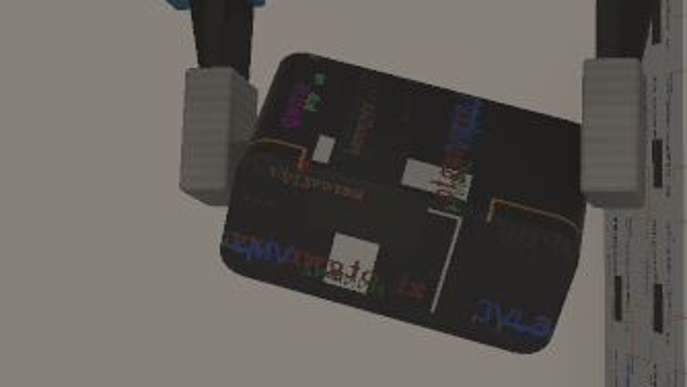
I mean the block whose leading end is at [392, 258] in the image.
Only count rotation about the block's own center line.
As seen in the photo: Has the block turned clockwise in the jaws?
yes
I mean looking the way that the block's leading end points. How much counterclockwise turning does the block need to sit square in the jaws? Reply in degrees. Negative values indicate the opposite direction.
-18.9
